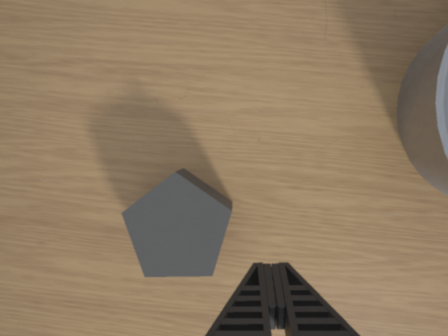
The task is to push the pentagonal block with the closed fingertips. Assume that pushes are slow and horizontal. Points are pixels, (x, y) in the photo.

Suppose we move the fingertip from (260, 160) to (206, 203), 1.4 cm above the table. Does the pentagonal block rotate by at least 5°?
No
